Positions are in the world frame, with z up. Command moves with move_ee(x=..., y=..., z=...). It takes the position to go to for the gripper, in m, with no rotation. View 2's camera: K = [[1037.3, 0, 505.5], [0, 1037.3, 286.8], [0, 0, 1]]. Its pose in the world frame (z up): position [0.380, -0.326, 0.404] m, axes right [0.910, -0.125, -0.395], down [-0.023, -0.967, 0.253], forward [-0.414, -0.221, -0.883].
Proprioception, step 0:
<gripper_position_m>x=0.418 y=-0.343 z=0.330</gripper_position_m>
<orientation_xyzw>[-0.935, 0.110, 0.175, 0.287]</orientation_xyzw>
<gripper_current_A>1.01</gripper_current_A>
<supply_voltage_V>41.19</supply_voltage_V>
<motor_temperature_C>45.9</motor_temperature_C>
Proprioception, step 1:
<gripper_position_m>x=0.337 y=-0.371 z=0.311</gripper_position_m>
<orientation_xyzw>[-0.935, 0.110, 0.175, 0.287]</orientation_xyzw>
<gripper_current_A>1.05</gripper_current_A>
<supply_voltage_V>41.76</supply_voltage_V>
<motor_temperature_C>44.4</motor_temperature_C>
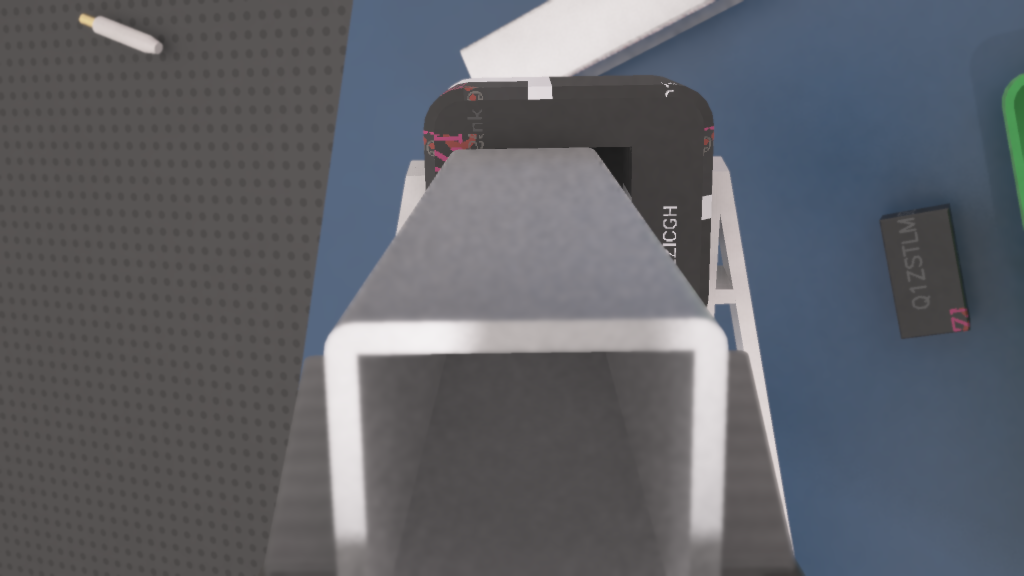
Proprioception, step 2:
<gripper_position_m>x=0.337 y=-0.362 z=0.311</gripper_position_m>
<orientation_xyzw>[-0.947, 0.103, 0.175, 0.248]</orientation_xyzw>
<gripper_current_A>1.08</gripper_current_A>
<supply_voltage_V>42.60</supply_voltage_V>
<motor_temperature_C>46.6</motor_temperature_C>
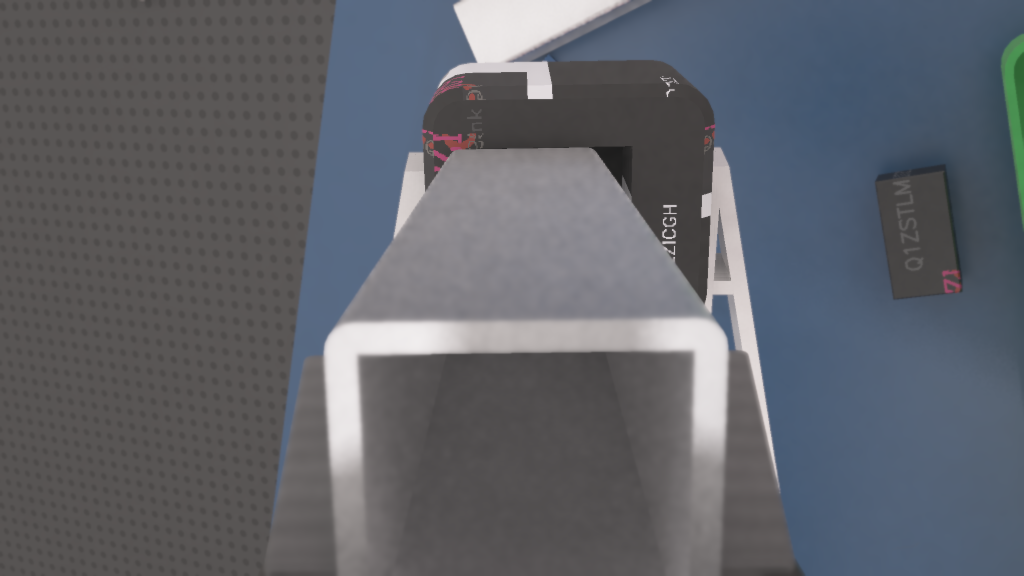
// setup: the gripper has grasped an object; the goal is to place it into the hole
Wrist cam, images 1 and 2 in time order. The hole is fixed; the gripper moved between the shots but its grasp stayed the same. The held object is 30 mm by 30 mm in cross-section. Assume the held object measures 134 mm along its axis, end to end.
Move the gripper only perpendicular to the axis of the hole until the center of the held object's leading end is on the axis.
move_ee(x=0.343, y=-0.364, z=0.309)
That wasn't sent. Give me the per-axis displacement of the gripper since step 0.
x=-0.081 y=-0.019 z=-0.019
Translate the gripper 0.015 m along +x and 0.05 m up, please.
move_ee(x=0.352, y=-0.362, z=0.361)
